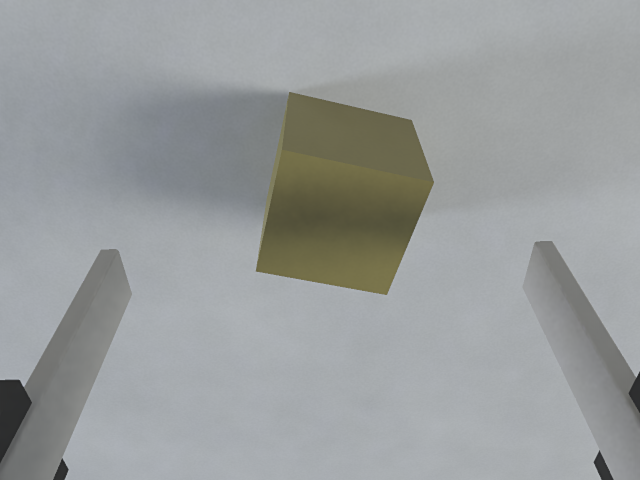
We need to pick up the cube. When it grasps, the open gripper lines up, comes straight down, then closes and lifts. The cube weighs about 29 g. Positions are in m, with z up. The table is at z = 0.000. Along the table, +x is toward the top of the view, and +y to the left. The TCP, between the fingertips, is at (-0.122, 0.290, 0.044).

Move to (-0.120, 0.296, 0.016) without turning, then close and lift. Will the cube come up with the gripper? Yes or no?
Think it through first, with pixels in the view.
Open fingertips: (133, 191) and (464, 184)
Their height above the table: 0.016 m
Way in: clear.
The fingers overlap it by 0.016 m from their tips.
Width at the pads: 0.033 m
Once gripped, the pads press on it about 10° from head-on.
Weight: about 29 g
Center of mass: (337, 192), 0.001 m horizontally from the middle of where it's gripped
The pads can hold that.
Answer: Yes

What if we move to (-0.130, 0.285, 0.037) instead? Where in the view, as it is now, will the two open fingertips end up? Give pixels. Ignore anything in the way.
(164, 283) and (529, 276)
